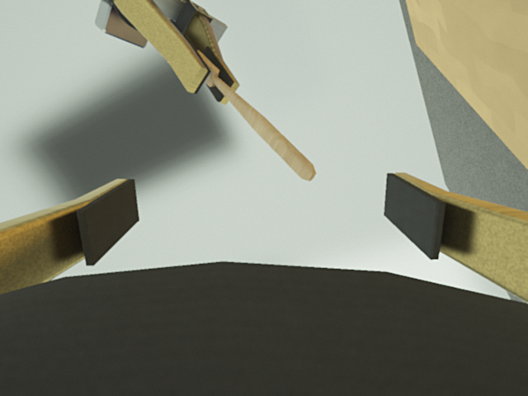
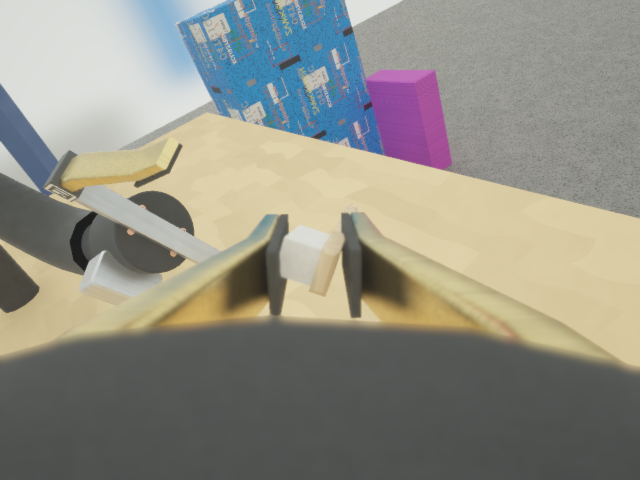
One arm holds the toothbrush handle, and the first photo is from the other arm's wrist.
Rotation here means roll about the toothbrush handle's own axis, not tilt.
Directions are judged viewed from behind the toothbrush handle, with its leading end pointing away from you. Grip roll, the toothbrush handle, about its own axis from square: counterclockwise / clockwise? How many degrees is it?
clockwise, 18 deg
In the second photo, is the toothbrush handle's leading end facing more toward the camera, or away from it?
away
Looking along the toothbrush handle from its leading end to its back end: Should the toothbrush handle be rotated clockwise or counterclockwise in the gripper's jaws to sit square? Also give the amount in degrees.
clockwise, 18 deg
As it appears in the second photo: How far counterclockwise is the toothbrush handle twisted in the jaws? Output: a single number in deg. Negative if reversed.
-18
